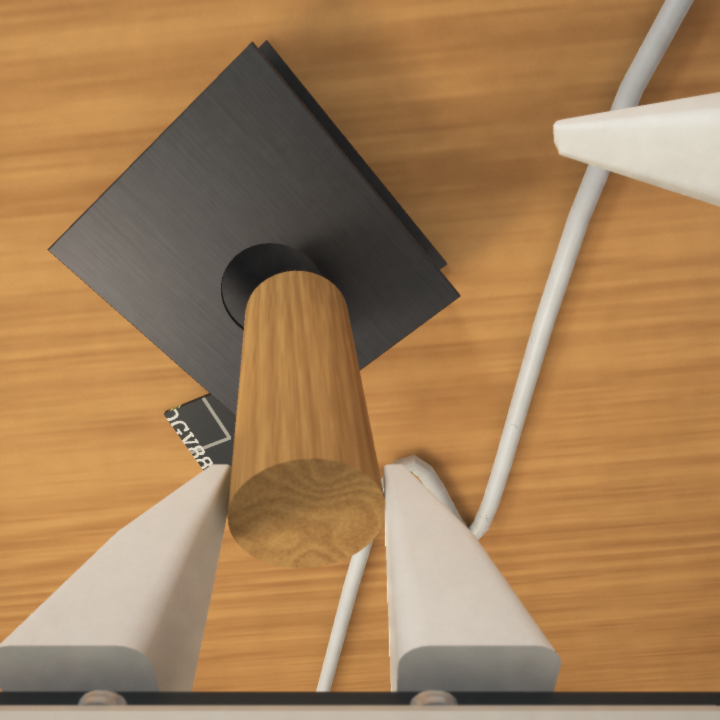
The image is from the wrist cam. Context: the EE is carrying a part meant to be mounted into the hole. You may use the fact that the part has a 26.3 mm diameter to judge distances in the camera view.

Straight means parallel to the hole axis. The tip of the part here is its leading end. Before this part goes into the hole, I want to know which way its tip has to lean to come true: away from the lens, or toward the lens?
Away from the lens
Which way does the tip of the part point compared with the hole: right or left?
Left
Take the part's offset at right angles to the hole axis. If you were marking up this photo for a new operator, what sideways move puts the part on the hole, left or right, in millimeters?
Left, 7.4 mm
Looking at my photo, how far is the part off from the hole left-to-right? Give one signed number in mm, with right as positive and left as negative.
+7.4 mm
